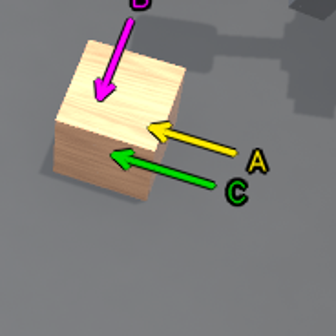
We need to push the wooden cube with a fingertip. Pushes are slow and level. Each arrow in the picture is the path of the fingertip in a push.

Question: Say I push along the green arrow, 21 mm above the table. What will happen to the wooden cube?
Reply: It slides, and turns clockwise by about 30° (seen from above).

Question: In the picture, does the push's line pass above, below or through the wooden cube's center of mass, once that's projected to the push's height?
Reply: Below it
